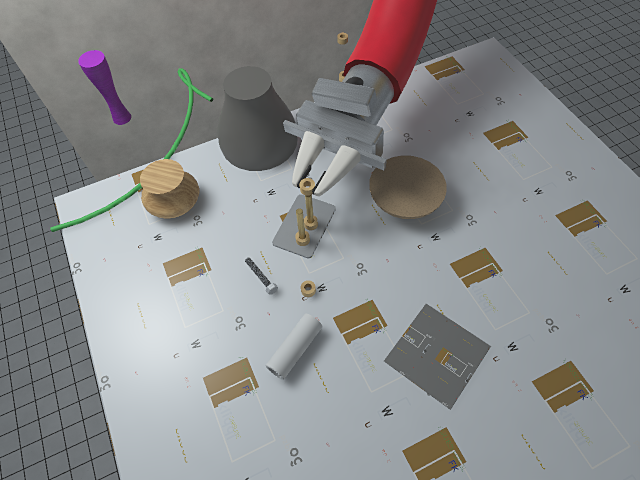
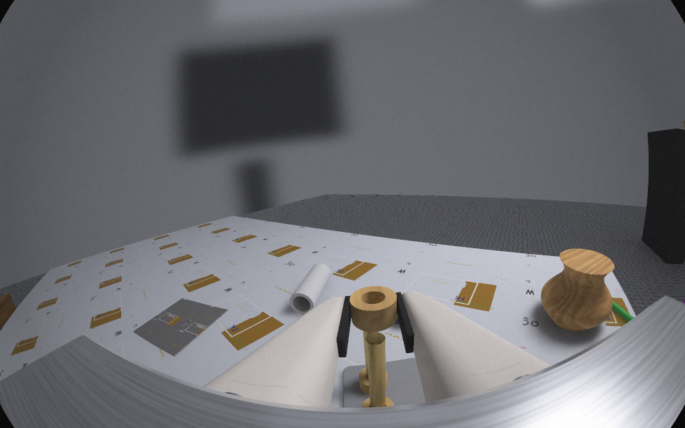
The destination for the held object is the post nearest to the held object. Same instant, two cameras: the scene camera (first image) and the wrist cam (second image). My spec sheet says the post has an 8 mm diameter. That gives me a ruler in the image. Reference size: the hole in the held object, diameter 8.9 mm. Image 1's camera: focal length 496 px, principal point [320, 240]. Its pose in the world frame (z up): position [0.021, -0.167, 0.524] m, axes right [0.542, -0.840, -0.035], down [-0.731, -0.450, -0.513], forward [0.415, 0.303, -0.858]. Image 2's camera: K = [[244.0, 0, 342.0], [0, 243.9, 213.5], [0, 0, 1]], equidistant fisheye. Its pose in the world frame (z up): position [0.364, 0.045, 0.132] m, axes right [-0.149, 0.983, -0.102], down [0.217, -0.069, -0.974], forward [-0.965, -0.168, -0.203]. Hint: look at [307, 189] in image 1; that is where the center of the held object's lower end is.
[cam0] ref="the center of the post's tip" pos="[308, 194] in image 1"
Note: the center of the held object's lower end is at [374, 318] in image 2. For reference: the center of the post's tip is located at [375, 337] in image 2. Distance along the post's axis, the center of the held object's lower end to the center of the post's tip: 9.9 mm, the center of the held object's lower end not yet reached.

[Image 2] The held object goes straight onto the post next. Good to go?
Yes. It's lined up and straight, so guide it straight on.
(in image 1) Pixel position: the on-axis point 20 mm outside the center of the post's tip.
[307, 184]
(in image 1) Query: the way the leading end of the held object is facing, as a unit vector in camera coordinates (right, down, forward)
[0.03, 0.51, 0.86]
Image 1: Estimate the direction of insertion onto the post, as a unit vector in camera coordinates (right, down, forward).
[0.03, 0.51, 0.86]
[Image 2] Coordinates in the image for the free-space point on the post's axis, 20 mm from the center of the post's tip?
[373, 296]
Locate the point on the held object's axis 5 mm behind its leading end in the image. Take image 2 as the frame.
[373, 307]
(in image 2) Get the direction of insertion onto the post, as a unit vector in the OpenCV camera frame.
[0.10, 0.97, 0.20]
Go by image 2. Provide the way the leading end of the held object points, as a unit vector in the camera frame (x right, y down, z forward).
[0.11, 0.97, 0.20]
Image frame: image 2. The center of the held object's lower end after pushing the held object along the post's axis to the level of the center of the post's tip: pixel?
[375, 337]
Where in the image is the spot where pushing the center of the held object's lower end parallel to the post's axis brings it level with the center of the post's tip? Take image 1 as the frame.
[308, 194]
